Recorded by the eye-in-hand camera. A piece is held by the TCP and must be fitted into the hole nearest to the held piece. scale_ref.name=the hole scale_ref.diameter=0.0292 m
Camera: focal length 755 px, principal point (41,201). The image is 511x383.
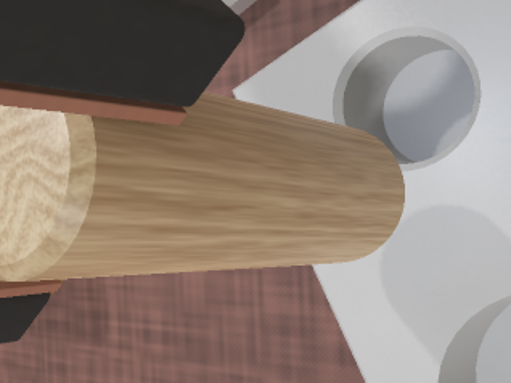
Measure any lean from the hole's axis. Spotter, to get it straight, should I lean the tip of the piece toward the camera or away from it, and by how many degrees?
Toward the camera, 1.7°
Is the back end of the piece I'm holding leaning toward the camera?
Yes.
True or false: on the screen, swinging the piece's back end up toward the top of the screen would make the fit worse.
True
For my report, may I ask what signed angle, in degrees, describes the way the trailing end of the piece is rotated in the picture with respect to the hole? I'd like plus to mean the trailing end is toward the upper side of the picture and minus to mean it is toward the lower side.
+2.2°
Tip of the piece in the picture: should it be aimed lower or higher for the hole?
higher
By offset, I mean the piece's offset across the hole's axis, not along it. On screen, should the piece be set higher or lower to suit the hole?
higher
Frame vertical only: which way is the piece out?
Toward the bottom
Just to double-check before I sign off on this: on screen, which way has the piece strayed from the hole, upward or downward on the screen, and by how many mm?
Downward, 22 mm
